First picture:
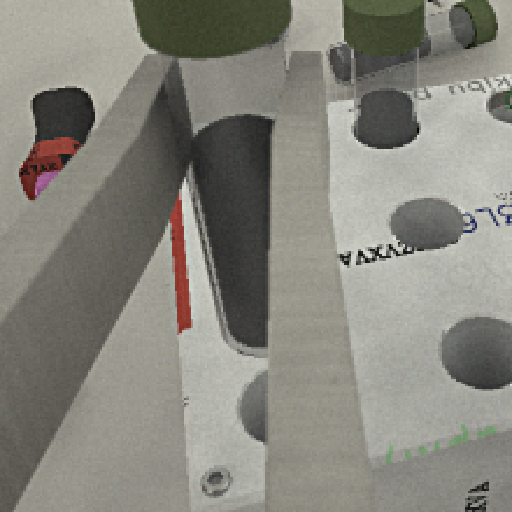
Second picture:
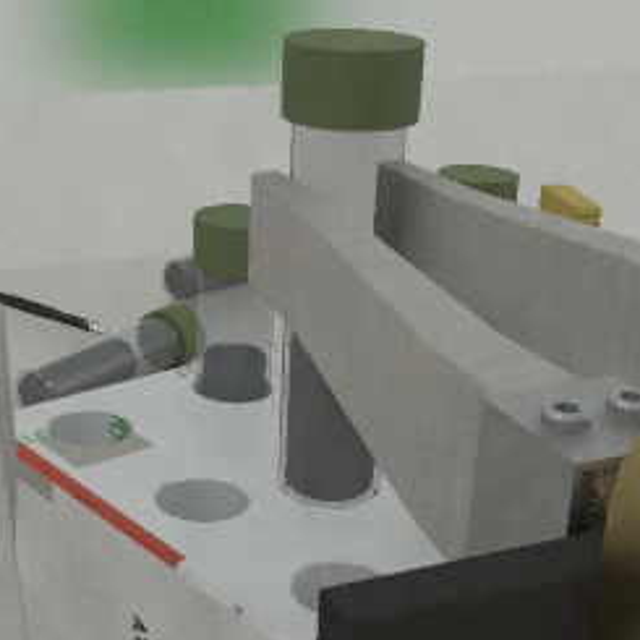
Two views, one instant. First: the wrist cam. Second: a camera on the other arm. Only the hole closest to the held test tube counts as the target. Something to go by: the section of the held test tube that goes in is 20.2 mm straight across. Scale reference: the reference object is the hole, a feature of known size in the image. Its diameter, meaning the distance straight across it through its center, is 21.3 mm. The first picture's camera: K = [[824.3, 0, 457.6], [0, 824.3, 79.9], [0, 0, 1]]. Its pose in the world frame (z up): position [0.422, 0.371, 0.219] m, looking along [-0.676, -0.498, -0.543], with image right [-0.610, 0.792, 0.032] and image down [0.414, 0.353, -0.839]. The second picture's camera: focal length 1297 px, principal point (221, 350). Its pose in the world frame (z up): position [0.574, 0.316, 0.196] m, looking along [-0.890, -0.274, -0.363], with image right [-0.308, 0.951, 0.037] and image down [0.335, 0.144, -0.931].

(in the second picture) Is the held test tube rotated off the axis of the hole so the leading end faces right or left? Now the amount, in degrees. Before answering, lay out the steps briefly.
Leading end at (328, 486)
50 mm back along its center line: (342, 242)
If it were straight, that would be at (346, 241)
The difference has a component of 4.0 px left
At about 5.52 px/mm, that's 4.0 / 5.52 = 0.7 mm
Its top leans asin(0.7 / 50) = 1° that way, so its leading end points right
So: 1° right

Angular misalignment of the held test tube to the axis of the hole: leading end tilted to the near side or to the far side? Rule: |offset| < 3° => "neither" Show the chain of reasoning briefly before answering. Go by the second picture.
If it were straight, the held test tube would be seen about 63° from end-on
It's seen about 62° from end-on
Its top leans 63 - 62 = 1° to the near side, so its leading end points to the far side
So: neither

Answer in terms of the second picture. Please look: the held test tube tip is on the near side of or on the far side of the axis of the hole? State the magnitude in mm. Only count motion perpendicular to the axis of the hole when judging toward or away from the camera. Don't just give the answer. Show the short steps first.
The second picture: leading end at (328, 486), hole at (343, 587)
The first picture: leading end at (269, 320), hole at (288, 400)
Let g be the gap along the axis, d the offset away from the second picture's camera, and s the offset to the right in the second picture
s ≈ -4.6 mm
In the second picture it looks 19.2 mm out along the axis: 0.85 g + 0.52 d + 0.01 s = 19.2
In the first picture it looks -1.9 mm across the axis (right is positive): 0.67 d + 0.74 s = -1.9
Solving: g = 21.3 mm, d = 2.2 mm
So: 2.2 mm to the far side

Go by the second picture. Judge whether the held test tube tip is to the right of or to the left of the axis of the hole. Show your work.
Leading end at (328, 486), hole at (343, 587)
Gap along the axis ≈ 21.1 mm
Pushed straight in, it lands at (321, 579)
Its miss has a component of 23.1 px left
Scale that way ≈ 4.99 px/mm
Offset = 23.1 / 4.99 = 4.6 mm
So: Left

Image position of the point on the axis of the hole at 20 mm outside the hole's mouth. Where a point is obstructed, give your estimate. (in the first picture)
(281, 340)

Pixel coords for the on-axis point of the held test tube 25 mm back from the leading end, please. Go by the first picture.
(254, 234)

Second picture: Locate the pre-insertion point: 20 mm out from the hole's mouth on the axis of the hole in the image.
(351, 498)

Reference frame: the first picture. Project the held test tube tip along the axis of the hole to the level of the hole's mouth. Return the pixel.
(278, 384)

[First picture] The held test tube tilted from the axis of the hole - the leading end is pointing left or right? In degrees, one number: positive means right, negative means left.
1

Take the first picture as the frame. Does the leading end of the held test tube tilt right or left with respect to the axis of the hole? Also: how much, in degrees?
1° right

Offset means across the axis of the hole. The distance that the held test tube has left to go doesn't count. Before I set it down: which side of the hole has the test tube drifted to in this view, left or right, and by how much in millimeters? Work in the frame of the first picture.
Left, 1.8 millimeters

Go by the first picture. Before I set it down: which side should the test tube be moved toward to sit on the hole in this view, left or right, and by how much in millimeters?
Right, 1.8 millimeters
